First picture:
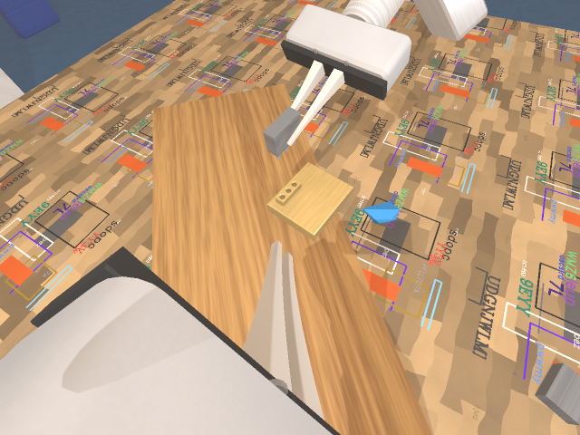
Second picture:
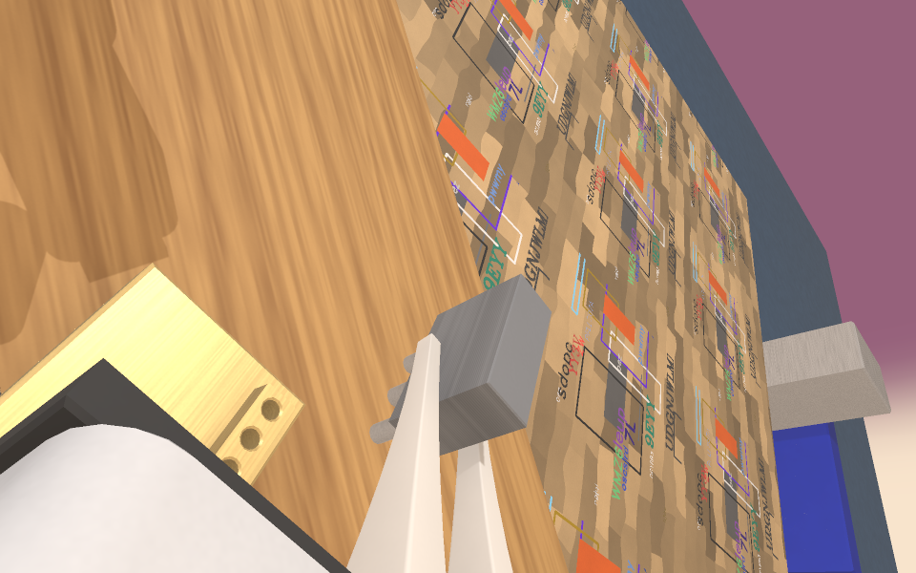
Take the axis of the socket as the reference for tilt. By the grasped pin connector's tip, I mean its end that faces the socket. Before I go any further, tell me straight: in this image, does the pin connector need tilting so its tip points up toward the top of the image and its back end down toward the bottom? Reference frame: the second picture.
Yes
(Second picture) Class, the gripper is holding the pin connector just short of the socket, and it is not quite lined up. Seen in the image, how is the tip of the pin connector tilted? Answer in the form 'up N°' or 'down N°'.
down 5°
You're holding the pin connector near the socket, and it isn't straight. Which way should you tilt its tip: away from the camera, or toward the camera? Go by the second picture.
away
